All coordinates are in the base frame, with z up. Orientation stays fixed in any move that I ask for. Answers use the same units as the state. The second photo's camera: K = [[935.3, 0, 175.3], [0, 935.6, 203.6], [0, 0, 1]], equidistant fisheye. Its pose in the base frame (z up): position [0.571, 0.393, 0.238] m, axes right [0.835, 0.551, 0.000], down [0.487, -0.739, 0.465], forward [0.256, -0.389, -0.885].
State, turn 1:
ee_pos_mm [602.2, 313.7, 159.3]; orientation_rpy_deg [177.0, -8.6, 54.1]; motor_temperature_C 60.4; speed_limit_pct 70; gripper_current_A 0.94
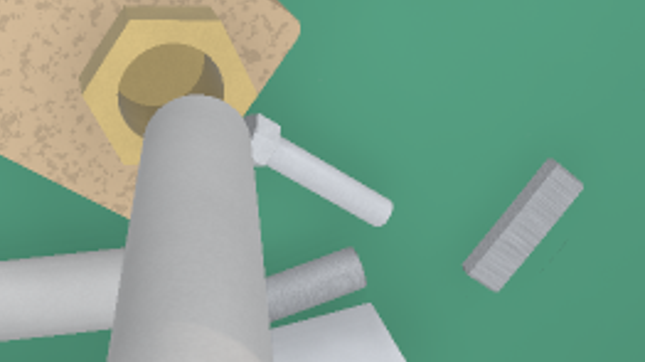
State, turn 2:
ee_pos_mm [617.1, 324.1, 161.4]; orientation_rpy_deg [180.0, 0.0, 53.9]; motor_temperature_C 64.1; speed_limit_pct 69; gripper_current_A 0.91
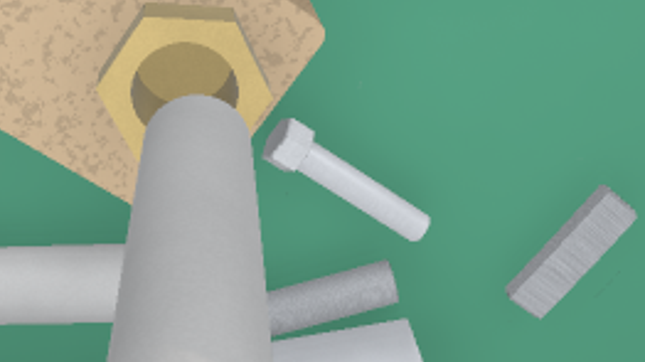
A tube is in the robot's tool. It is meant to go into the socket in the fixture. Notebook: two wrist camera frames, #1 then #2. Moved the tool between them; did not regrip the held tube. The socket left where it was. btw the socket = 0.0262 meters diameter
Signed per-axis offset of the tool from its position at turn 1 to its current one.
[14.9, 10.4, 2.1]

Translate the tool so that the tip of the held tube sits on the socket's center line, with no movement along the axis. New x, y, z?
[612.3, 326.5, 161.4]
